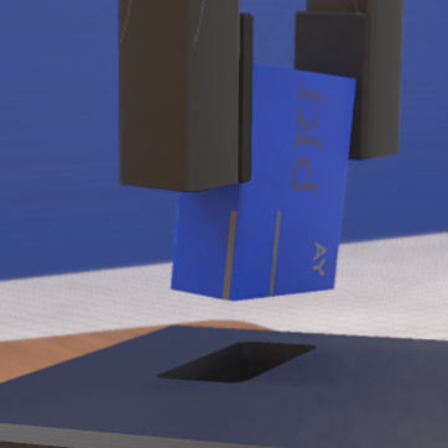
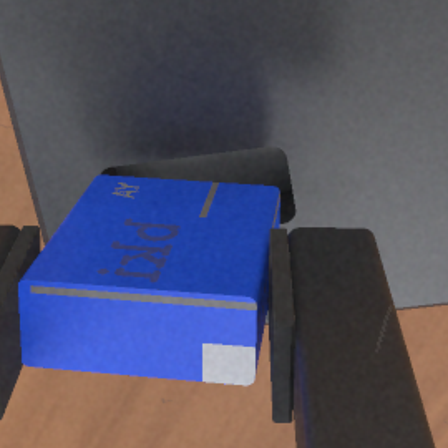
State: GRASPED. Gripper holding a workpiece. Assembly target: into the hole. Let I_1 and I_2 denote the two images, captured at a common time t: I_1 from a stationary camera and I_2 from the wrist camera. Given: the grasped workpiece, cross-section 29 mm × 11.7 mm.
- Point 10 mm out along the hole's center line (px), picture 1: [240, 296]
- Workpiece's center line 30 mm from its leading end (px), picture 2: [142, 317]
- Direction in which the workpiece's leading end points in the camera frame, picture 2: [0.11, -0.23, 0.97]
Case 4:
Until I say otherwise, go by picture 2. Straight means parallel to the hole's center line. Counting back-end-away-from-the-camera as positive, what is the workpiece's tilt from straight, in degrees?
-4 degrees
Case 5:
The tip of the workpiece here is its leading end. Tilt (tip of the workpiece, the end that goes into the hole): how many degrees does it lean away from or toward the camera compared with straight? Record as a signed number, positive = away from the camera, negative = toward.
4°
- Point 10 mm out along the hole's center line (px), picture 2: [190, 226]
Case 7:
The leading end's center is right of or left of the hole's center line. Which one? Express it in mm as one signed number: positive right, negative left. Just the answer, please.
-1
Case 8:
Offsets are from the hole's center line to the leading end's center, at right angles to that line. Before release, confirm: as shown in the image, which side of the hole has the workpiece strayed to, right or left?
Left
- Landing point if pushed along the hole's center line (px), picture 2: [193, 181]
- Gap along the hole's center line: 11 mm
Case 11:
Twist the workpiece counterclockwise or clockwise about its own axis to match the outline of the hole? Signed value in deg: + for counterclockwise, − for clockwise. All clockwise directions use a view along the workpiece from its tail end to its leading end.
10
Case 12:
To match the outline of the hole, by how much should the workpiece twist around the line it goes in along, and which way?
Anticlockwise, 10°.
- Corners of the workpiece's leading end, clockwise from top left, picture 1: [166, 289], [276, 278], [337, 289], [232, 301]
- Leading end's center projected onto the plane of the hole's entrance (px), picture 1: [257, 361]
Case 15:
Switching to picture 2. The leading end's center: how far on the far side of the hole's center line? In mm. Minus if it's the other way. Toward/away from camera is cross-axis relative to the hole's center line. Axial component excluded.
-2
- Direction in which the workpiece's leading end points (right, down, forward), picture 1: [-0.10, 0.99, 0.10]
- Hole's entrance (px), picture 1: [241, 360]
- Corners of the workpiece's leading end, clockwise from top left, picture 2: [93, 174], [280, 186], [278, 257], [94, 244]
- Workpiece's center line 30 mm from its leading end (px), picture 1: [275, 92]
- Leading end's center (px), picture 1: [256, 289]
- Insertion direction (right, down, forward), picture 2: [0.05, -0.32, 0.95]
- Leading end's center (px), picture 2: [185, 215]
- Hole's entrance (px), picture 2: [197, 195]
